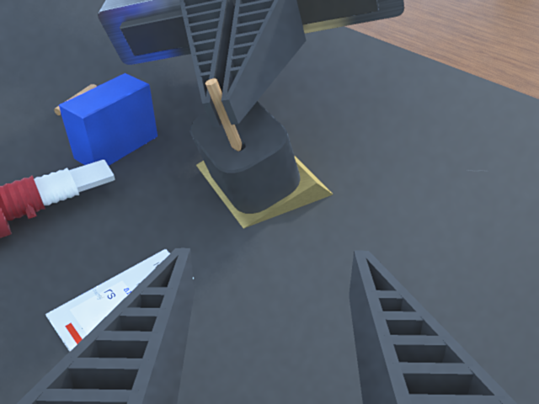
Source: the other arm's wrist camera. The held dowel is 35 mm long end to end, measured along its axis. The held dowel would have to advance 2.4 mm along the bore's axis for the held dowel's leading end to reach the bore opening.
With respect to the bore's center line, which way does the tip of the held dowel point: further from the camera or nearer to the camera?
nearer

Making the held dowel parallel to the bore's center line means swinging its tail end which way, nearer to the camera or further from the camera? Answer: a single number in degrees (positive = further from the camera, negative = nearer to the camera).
-8

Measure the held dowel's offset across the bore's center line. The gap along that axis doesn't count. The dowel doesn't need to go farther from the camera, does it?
Yes, it does.

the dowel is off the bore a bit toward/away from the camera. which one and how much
toward, 5 mm

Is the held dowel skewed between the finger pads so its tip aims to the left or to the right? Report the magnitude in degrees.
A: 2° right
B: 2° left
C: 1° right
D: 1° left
A

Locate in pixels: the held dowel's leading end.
(238, 149)

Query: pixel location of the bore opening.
(239, 146)

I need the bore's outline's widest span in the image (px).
11

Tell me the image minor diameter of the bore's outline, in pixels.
7

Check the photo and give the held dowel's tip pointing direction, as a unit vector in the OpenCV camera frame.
[0.28, 0.72, 0.63]

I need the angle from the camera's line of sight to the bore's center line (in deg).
49

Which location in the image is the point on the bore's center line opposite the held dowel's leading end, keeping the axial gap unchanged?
(238, 142)

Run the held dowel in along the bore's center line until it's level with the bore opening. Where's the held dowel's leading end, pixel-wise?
(240, 153)
